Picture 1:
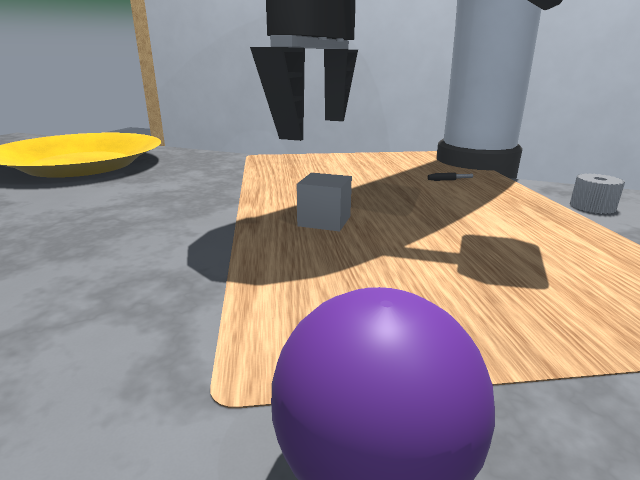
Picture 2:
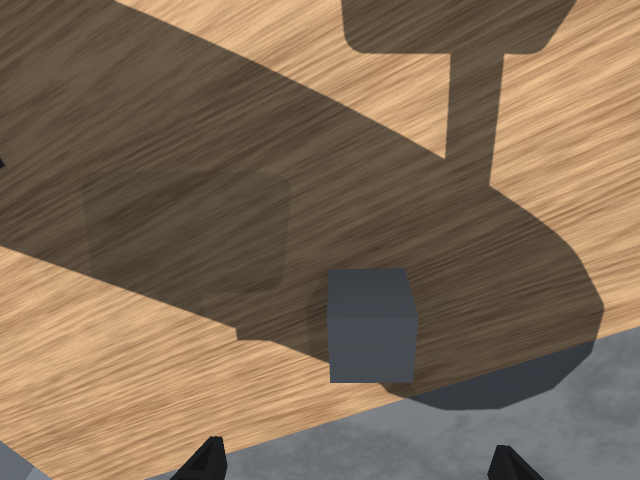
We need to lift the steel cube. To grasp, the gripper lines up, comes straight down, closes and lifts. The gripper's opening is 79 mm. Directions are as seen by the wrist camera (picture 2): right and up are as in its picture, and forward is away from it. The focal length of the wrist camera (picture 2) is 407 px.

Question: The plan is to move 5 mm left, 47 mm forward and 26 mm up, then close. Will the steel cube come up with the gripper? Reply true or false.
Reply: true

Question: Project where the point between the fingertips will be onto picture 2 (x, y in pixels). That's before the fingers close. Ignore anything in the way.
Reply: [333, 333]

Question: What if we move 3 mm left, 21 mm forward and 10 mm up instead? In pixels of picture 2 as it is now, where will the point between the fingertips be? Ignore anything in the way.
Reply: [344, 394]

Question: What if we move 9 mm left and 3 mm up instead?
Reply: [328, 445]

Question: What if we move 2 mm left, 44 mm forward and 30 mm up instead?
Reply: [342, 324]

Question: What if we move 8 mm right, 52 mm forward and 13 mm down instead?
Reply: [365, 420]

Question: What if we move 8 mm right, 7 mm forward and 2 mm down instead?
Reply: [380, 448]

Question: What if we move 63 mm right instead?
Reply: [568, 455]
